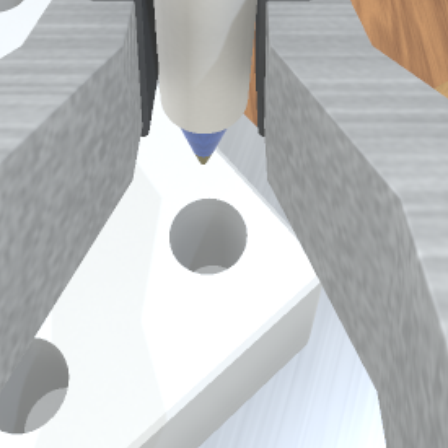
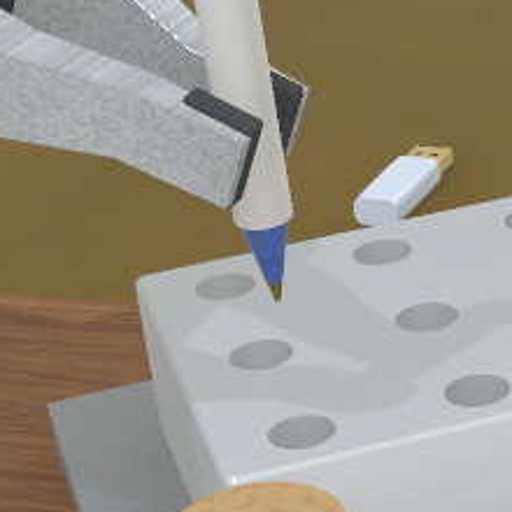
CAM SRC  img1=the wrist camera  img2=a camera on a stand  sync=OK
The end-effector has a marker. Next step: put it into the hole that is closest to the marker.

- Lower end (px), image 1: x=203, y=161
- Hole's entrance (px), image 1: x=208, y=235
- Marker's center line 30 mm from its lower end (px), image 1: x=205, y=41
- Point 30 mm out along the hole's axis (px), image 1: x=203, y=154
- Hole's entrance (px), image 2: x=301, y=431
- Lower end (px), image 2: x=277, y=300
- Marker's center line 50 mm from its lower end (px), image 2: x=236, y=63
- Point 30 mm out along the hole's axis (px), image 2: x=281, y=298
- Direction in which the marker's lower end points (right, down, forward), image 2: [0.09, 0.86, 0.51]
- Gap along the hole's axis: 30 mm
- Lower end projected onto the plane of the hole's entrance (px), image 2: x=298, y=431
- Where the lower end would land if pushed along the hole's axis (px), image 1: x=208, y=239

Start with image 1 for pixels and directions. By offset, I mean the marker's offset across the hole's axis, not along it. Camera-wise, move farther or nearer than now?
Farther

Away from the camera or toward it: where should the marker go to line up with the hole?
Away from it

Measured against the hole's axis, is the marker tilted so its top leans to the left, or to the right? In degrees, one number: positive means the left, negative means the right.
-2

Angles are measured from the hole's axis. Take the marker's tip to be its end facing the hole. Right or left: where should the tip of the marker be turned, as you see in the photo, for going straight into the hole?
right

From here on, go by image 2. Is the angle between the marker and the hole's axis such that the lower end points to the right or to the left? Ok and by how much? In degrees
Right, 1°

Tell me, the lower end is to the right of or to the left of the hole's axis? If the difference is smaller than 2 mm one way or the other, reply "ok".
ok
